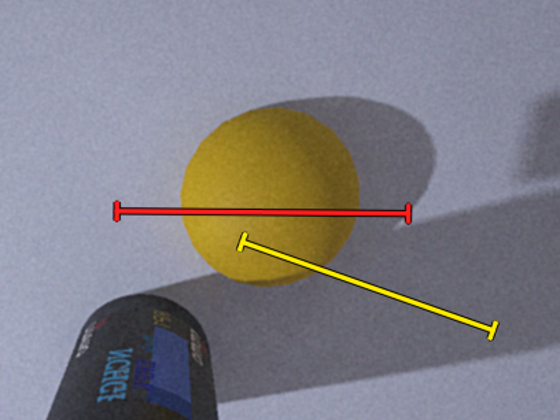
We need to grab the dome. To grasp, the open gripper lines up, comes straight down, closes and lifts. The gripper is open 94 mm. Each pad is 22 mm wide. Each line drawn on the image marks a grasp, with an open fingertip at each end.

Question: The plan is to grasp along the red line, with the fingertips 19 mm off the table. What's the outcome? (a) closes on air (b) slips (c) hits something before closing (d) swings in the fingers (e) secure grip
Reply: b
